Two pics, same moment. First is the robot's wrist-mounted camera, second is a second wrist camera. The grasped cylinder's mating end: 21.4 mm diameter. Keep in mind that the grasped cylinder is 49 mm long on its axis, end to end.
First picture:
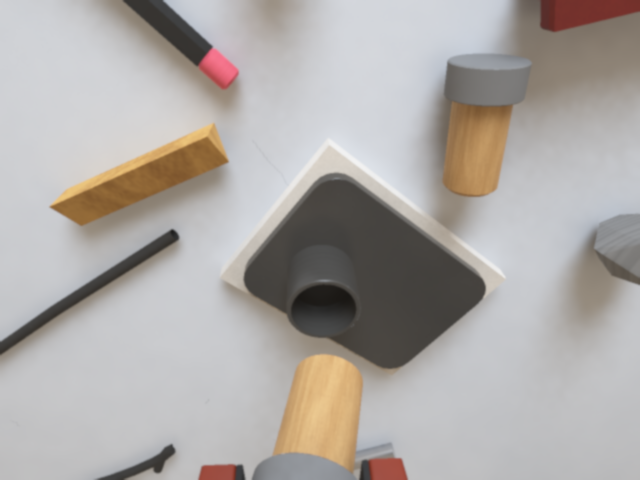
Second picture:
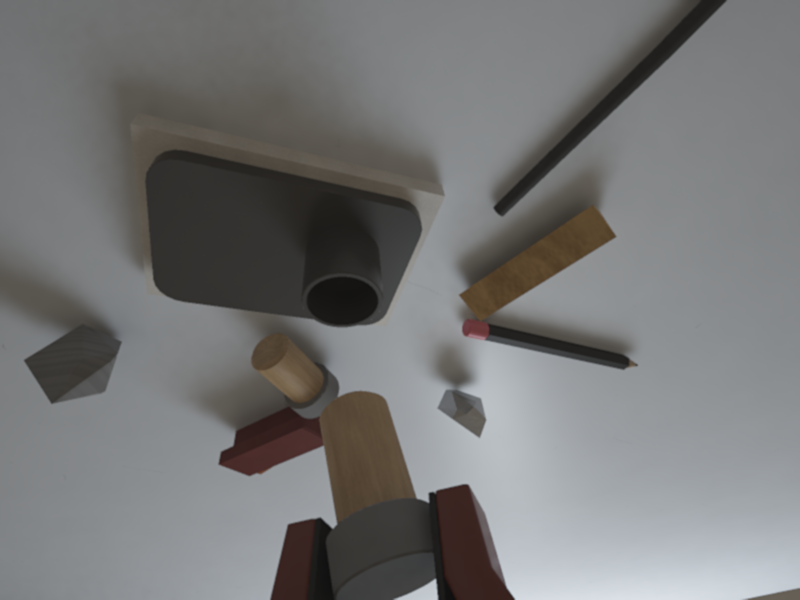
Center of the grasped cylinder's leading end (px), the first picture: (329, 374)
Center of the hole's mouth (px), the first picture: (323, 310)
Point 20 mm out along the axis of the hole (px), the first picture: (326, 346)
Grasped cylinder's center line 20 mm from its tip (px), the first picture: (319, 430)
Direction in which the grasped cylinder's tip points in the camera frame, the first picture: [0.16, -0.52, 0.84]
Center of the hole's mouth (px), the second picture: (342, 302)
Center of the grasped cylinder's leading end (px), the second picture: (353, 409)
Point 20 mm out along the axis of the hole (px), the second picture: (342, 346)
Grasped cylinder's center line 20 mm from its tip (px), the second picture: (367, 467)
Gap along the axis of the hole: 40 mm
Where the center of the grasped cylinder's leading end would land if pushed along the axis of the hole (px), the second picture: (351, 313)
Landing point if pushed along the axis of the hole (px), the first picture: (323, 296)

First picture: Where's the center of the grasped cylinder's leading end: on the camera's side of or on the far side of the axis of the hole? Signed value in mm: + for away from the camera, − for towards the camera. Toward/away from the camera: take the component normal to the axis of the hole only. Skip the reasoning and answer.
-7

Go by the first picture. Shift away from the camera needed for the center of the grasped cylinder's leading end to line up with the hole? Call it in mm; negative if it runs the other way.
7

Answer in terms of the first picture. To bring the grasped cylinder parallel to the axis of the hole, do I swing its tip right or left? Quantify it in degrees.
12 degrees left

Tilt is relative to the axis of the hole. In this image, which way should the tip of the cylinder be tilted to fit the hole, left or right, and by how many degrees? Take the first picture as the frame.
Left, 12 degrees

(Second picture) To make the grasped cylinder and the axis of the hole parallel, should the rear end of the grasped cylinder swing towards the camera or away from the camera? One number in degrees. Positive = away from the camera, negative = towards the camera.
6

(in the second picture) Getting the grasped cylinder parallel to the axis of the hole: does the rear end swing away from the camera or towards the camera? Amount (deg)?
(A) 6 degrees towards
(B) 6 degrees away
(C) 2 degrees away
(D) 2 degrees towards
B
